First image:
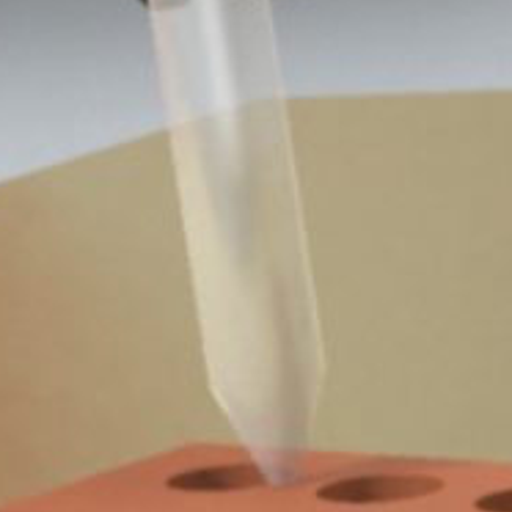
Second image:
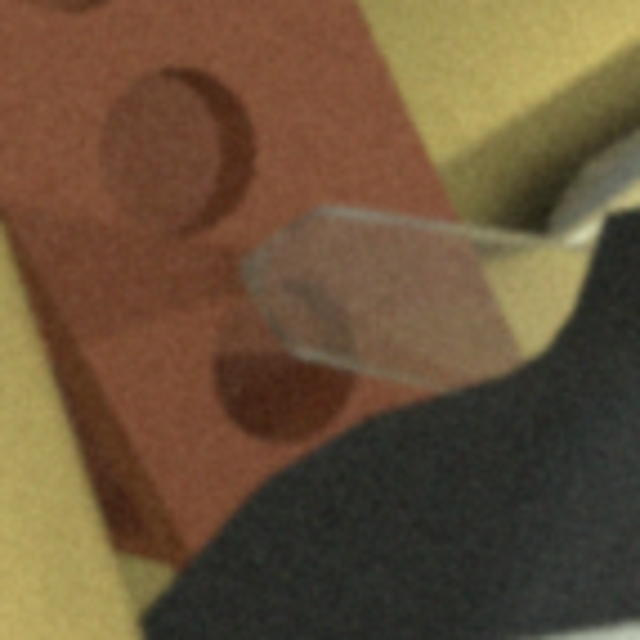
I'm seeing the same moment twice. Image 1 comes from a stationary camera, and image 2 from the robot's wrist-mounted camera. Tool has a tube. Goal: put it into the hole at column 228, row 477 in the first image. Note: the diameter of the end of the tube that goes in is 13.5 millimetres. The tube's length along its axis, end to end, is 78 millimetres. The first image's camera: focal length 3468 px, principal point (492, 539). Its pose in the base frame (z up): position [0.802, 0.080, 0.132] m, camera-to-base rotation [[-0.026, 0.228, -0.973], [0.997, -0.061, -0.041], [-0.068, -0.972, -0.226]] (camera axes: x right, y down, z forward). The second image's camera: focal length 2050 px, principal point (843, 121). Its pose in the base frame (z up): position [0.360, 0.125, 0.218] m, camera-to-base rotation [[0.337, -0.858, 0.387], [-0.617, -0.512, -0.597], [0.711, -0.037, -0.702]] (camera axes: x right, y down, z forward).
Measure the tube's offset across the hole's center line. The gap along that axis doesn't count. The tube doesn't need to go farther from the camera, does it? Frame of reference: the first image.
Yes, it does.
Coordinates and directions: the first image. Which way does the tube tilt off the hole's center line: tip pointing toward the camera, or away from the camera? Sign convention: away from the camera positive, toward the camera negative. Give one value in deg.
-4
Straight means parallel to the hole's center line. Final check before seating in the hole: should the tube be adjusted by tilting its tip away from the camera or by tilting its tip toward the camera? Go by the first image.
It should be adjusted by tilting its tip 4° away from the camera.
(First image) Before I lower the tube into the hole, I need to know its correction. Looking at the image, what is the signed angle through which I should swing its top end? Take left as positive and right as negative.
-4°
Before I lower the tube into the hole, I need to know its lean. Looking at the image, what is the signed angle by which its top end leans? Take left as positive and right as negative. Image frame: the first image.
4°
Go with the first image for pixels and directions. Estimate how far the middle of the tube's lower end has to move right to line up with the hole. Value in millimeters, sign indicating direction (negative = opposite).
-6.6
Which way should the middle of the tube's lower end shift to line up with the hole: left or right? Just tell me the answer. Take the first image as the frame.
left
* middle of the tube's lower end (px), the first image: (284, 481)
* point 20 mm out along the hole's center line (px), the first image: (213, 312)
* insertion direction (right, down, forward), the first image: [0.07, 0.97, 0.23]
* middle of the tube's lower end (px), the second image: (255, 268)
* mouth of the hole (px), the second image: (287, 362)
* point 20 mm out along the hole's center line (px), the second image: (408, 372)
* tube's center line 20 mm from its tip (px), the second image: (382, 294)
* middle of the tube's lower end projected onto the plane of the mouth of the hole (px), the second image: (254, 268)
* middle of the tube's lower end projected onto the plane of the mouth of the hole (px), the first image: (284, 484)
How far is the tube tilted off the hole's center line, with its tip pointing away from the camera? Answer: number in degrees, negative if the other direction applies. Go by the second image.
-3
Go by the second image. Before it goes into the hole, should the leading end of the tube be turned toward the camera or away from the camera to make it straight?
away
